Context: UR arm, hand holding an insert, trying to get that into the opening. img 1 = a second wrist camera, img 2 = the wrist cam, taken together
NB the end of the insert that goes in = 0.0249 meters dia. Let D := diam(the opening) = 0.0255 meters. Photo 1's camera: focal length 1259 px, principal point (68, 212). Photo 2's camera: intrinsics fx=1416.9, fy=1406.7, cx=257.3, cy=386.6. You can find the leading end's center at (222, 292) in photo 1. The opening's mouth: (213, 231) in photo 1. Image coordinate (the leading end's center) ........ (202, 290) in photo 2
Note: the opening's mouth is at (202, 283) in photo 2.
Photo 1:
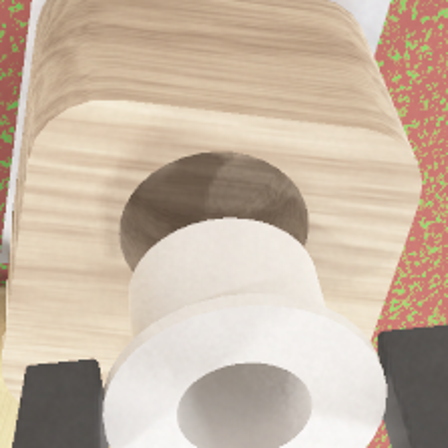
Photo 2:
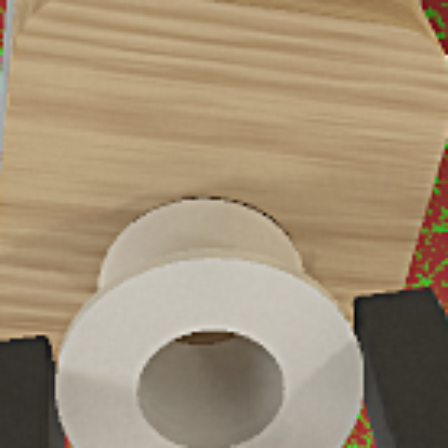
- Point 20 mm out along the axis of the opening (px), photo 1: (228, 327)
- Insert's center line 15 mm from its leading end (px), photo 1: (237, 373)
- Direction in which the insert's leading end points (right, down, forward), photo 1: [-0.02, -0.61, 0.79]
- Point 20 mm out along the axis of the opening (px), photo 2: (215, 378)
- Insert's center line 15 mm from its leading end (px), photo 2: (208, 359)
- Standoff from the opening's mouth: 7.8 mm
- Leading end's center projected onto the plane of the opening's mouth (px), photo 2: (197, 255)
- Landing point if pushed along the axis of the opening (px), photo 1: (216, 257)
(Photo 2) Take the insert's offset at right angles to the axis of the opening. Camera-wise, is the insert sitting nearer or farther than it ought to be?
nearer
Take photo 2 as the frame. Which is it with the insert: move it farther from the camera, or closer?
Move it farther from the camera, 4.3 mm.
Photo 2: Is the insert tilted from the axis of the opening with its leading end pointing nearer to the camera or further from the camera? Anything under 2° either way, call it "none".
Further
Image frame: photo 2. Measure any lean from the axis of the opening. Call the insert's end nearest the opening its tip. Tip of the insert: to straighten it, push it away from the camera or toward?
Toward
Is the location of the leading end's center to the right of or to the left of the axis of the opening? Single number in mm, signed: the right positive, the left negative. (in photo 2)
-0.1
